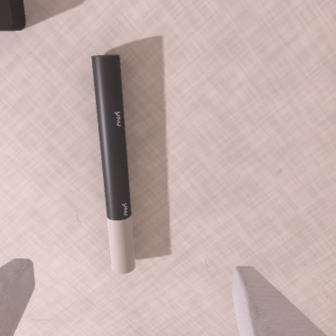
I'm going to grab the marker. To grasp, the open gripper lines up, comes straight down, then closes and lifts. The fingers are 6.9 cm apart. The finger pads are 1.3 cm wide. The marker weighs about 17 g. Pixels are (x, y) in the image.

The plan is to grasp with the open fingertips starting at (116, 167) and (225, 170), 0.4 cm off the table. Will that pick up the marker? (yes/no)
no
